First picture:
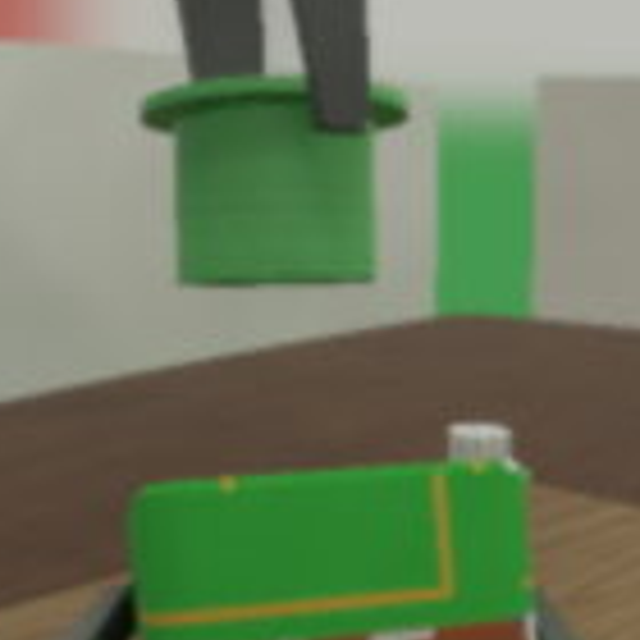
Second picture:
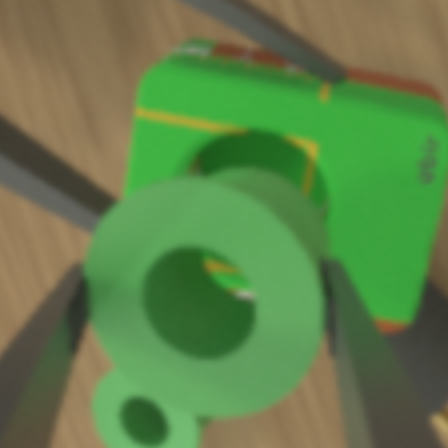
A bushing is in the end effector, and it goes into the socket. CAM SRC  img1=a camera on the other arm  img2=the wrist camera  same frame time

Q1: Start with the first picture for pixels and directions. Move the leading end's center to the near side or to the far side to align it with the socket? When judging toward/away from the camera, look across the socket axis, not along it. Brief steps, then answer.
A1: The first picture: leading end at (276, 282), socket at (311, 484)
The second picture: leading end at (250, 247), socket at (252, 205)
Let g be the gap along the axis, d the offset away from the first picture's camera, and s the offset to the right in the first picture
s ≈ -2.6 mm
In the first picture it looks 27.9 mm out along the axis: 1.0 g - 0.05 d = 27.9
In the second picture it looks 2.1 mm across the axis (right is positive): 1.0 d - 0.02 s = 2.1
Solving: g = 28.0 mm, d = 2.0 mm
Answer: Near side

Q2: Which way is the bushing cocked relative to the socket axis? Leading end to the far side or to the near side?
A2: Far side

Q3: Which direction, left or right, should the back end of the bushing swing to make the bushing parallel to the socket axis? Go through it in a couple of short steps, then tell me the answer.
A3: Leading end at (276, 282)
20 mm back along its center line: (274, 138)
If it were straight, that would be at (266, 146)
The difference has a component of 9.0 px right
At about 7.24 px/mm, that's 9.0 / 7.24 = 1.2 mm
Its back end leans asin(1.2 / 20) = 3° that way, so its leading end points left
Answer: Left
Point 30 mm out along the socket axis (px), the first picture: (293, 263)
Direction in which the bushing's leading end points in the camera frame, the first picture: [0.01, 0.98, 0.18]
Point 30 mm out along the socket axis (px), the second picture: (232, 261)
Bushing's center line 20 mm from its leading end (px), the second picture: (209, 292)
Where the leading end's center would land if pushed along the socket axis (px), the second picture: (267, 197)
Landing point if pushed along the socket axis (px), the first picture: (292, 486)
